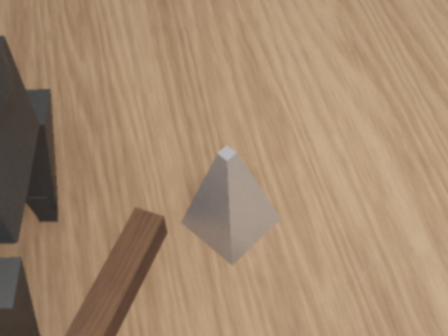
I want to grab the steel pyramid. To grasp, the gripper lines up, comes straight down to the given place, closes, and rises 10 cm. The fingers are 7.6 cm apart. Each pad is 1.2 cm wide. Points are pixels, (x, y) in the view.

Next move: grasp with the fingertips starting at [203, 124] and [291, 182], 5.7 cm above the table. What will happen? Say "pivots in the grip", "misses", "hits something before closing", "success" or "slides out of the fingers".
misses
